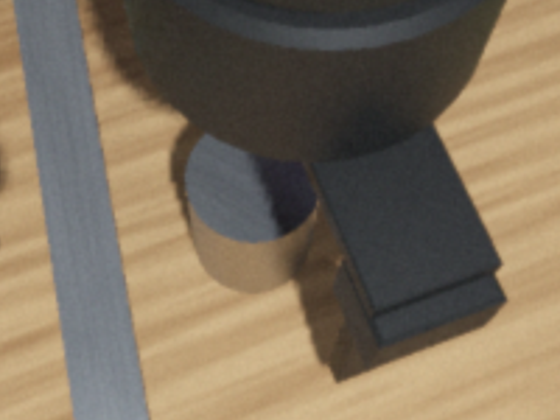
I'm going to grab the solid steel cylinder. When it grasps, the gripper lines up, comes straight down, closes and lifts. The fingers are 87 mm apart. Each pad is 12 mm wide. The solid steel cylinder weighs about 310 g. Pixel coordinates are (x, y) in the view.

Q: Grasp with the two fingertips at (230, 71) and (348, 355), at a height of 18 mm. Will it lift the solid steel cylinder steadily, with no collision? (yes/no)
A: yes
